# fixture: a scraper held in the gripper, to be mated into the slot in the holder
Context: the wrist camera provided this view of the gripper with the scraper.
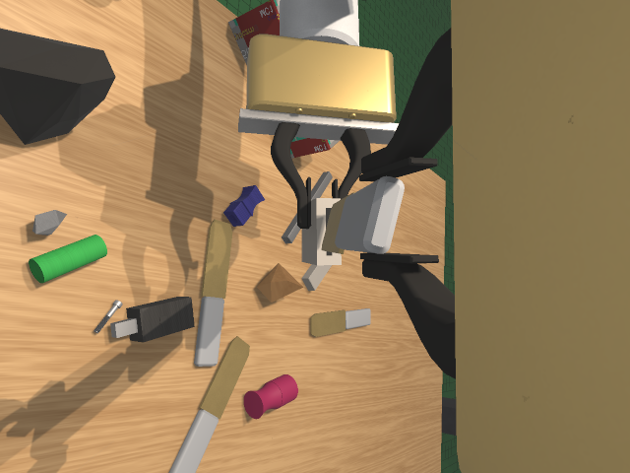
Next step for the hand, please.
Tilt the scraper's tail end 7° right, pivoting on its leading end. Twist it 15° counterclockwise, as seen from its tail end. Move the scraper 2.0 mm right and 2.0 mm down in the image. Then slide it straight in.
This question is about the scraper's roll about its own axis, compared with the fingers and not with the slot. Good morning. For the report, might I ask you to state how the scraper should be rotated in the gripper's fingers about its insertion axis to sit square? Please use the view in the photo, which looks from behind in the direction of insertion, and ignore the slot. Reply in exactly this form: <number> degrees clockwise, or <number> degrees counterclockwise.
15 degrees counterclockwise
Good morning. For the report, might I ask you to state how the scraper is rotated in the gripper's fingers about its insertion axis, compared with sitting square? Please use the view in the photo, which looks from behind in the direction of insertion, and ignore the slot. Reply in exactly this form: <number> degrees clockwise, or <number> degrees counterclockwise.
15 degrees clockwise
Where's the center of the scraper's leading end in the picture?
(327, 228)
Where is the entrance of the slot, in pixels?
(328, 231)
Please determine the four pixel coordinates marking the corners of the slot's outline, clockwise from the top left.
(325, 207), (331, 207), (332, 255), (326, 255)
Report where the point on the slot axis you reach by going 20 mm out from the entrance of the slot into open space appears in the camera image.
(338, 230)
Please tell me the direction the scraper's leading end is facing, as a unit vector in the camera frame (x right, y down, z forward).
[-0.10, 0.01, 0.99]
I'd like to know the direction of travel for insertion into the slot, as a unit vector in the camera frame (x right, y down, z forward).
[-0.22, 0.01, 0.97]
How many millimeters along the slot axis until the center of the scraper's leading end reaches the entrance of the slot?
Hard to tell from nearly end-on: about 0 to 24 mm. A side view would settle it.
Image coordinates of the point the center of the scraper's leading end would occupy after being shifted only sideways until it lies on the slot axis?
(330, 231)
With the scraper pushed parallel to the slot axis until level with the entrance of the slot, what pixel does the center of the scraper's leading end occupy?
(325, 228)
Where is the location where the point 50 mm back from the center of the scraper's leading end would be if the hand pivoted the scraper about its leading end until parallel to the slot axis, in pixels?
(353, 224)
